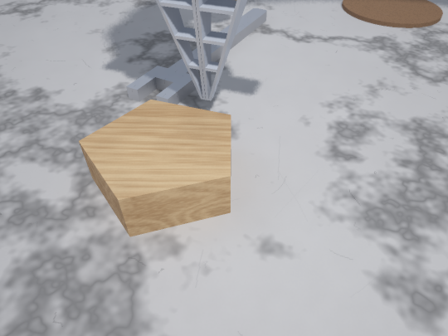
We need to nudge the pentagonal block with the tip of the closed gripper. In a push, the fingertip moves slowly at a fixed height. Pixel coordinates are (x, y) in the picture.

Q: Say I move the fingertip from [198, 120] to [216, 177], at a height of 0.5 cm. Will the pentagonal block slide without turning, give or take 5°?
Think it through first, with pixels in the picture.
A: In the picture, it goes mostly down.
The center of mass is at [166, 161]. Projected to the push's height, it's at [167, 171].
The push's line passes right of the center of mass.
Pushing down, right of the center of mass, turns it clockwise.
Answer: No.
